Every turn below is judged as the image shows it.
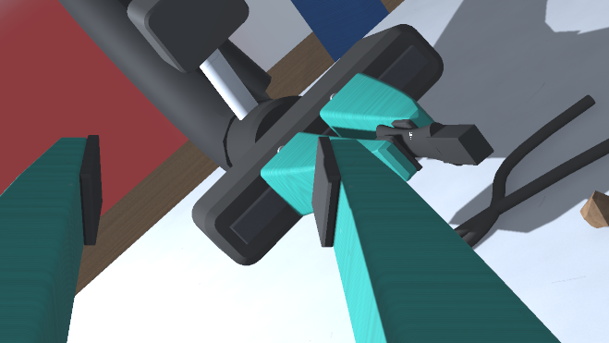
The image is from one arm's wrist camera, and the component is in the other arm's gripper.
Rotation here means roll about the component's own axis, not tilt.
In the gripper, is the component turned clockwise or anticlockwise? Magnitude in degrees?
6° clockwise
